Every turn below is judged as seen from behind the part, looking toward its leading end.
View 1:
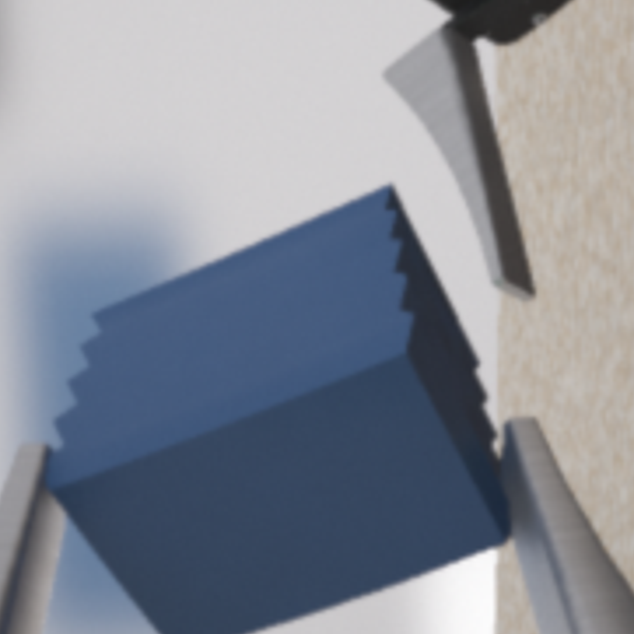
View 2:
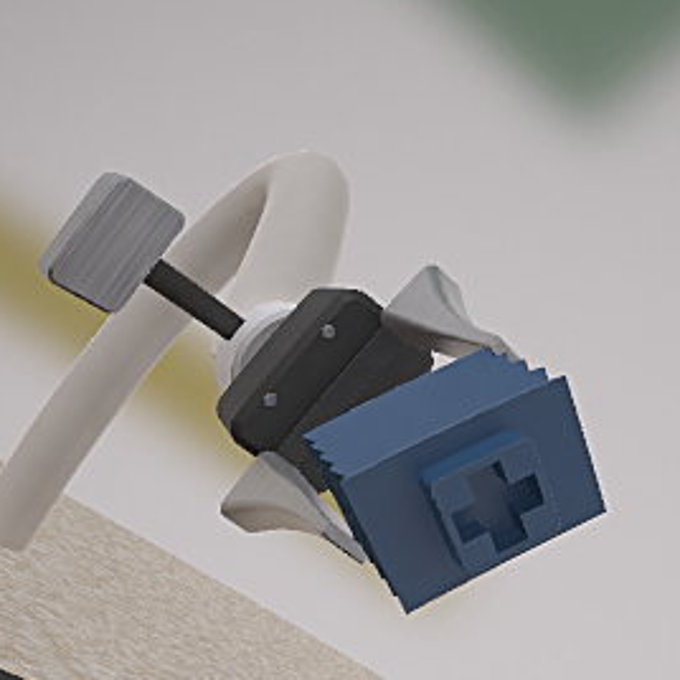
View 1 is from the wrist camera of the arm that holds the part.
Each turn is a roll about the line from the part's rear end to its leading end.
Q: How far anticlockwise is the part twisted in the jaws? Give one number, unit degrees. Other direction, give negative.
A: +23

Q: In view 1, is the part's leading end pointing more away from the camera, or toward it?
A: Away

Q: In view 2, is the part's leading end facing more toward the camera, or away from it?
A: Toward
